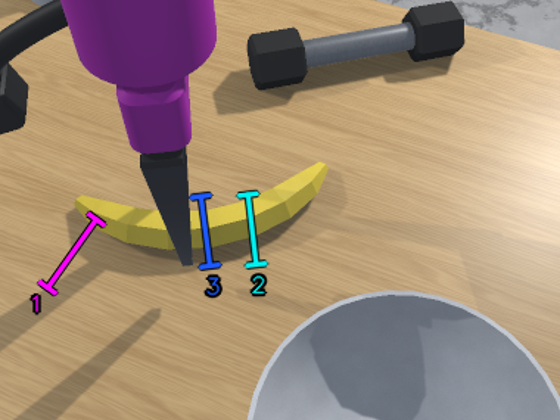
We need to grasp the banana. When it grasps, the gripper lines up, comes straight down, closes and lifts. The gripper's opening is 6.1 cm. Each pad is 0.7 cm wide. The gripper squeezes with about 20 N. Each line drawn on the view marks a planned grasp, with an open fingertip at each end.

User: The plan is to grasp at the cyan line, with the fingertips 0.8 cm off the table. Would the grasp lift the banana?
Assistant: Yes
